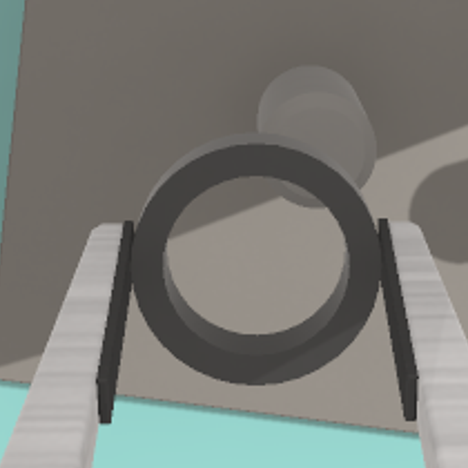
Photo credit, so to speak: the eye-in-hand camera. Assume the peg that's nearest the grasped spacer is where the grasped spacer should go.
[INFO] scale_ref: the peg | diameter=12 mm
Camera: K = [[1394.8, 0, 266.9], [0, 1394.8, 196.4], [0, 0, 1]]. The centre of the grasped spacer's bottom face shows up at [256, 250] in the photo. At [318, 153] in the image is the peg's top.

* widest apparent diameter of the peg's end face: 93 px
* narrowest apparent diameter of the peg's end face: 90 px
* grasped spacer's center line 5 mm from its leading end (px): [256, 263]
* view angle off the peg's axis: 11.6°
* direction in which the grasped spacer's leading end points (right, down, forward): [-0.01, -0.22, 0.97]
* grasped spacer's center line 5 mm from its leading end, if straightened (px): [256, 263]
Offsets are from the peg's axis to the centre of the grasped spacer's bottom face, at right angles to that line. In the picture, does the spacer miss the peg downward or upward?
It misses downward in the picture.
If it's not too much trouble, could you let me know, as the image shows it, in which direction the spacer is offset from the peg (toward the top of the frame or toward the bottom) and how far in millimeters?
Toward the bottom of the frame, 9 mm
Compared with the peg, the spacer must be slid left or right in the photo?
Right
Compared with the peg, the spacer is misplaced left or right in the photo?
Left
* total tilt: 0.1°
